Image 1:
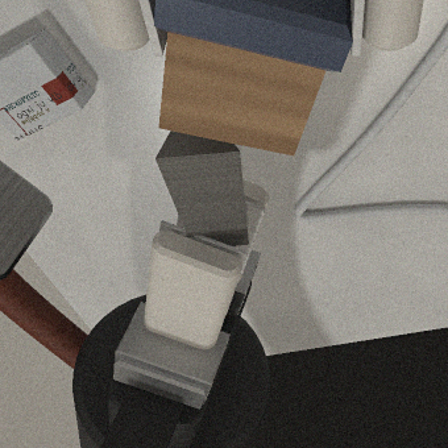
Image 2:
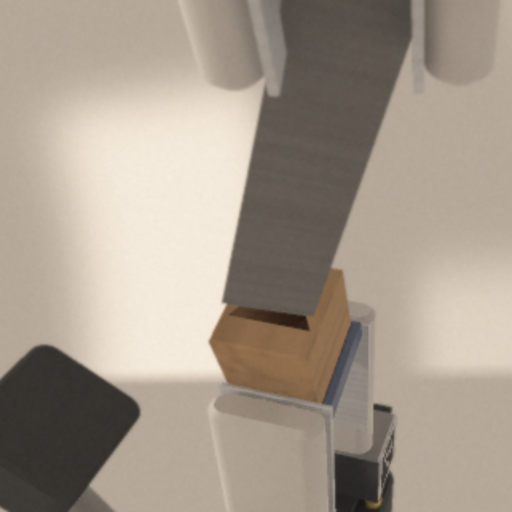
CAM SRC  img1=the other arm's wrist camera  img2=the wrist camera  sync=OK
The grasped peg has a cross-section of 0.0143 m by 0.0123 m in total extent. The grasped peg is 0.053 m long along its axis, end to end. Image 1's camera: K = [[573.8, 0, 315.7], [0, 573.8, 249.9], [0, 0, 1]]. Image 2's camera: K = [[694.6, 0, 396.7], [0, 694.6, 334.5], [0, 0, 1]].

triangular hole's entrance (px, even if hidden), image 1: (232, 103)
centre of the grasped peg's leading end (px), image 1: (196, 133)
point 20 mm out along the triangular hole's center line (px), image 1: (214, 184)
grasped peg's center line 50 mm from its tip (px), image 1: (218, 228)
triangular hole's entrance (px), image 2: (277, 303)
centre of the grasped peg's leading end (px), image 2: (269, 290)
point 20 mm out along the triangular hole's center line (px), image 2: (254, 223)
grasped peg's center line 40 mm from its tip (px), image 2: (330, 62)
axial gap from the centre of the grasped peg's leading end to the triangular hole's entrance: 10.2 mm
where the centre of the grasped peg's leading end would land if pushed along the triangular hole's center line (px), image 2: (280, 327)
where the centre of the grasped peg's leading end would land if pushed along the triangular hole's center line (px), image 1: (203, 87)
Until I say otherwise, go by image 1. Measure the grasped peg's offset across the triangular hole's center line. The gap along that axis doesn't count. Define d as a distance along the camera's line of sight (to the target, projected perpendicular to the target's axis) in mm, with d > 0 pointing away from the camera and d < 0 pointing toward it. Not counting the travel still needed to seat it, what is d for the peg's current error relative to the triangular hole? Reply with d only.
2.1
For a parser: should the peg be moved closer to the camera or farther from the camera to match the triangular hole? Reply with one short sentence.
It should be moved closer to the camera.
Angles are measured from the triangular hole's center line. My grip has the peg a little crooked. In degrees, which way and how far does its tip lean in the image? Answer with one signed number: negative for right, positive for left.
10°
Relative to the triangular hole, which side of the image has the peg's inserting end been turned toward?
Left
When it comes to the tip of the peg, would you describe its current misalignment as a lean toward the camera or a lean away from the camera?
Toward
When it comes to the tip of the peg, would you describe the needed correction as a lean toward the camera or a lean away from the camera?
Away
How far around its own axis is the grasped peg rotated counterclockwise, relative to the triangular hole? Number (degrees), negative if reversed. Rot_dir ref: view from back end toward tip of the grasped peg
19
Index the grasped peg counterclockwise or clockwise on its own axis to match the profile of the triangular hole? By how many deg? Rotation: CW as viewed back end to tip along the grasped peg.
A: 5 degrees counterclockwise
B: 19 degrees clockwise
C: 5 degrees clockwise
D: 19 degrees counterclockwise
B
